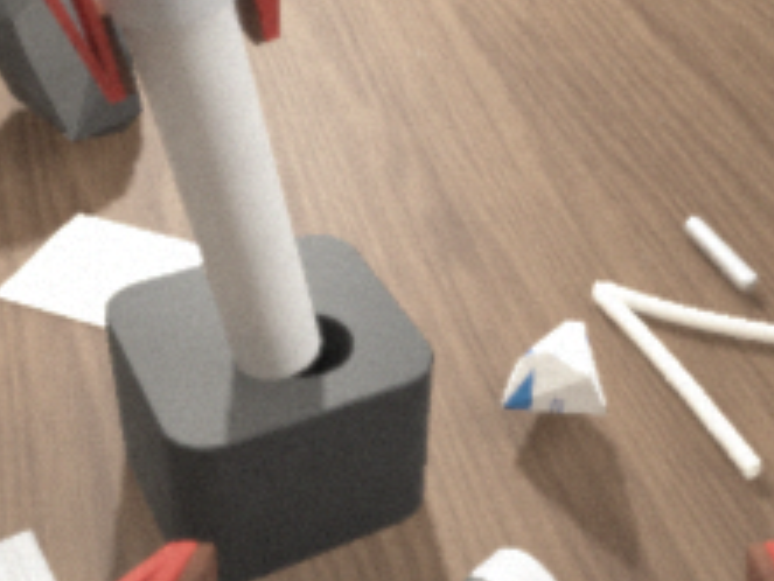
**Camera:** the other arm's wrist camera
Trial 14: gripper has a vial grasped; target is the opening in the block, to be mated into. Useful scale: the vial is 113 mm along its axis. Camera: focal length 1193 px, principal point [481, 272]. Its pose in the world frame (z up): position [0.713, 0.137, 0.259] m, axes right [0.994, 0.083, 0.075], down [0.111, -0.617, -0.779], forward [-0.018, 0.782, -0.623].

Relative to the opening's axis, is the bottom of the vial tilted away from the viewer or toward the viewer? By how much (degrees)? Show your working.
If it were straight, the vial would be seen about 48° from end-on
It's seen about 44° from end-on
Its tail end leans 48 - 44 = 4° toward the viewer, so its bottom points away from the viewer
=> Away, 4 degrees

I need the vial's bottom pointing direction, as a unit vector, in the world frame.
[0.15, 0.11, -0.98]

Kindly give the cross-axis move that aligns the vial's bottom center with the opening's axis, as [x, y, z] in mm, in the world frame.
[6.2, 5.1, 0.0]

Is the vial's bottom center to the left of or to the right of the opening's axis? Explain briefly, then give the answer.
Bottom at [277, 349], opening at [306, 344]
Gap along the axis ≈ 1.9 mm
Pushed straight in, it lands at [277, 355]
Its miss has a component of 29.1 px to the left
Scale that way ≈ 4.03 px/mm
Offset = 29.1 / 4.03 = 7.2 mm
=> Left

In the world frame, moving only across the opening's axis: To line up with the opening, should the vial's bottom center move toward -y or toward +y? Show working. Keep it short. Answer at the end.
Move to the right ≈ 7.2 mm, along [0.97, 0.23, 0.00]
Move away from the viewer ≈ 3.6 mm, along [-0.23, 0.97, 0.00]
y: 7.2 × 0.23 + 3.6 × 0.97 = 5.1 mm
=> +y

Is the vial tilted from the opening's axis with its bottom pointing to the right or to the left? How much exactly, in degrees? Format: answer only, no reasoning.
Right, 10 degrees

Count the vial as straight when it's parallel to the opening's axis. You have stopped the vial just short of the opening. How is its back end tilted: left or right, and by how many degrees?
Left, 10°

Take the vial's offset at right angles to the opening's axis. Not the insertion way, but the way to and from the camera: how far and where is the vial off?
3.6 mm too close to the camera

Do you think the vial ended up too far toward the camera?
Yes
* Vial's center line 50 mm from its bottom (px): [232, 196]
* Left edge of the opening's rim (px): [258, 346]
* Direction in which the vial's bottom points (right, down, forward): [0.08, 0.72, 0.69]
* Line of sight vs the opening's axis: 48 degrees
